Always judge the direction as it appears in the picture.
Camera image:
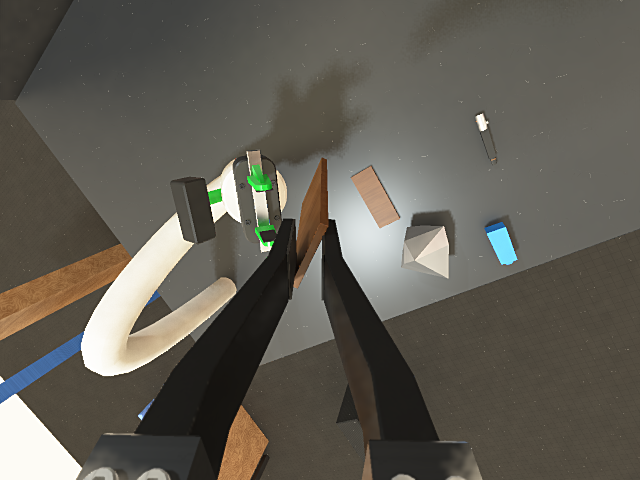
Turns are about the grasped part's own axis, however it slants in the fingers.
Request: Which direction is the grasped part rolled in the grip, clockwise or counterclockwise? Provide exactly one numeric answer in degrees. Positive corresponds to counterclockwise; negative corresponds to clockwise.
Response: -22.3
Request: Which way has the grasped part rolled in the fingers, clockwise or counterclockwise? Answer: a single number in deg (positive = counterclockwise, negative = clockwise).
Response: -22.3
